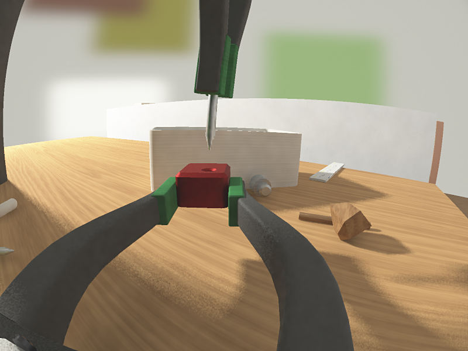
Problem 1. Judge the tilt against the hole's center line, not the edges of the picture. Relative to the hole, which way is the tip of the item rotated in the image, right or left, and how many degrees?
Left, 4 degrees
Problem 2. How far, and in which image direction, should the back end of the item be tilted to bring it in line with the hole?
4° to the left
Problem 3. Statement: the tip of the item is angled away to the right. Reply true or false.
false
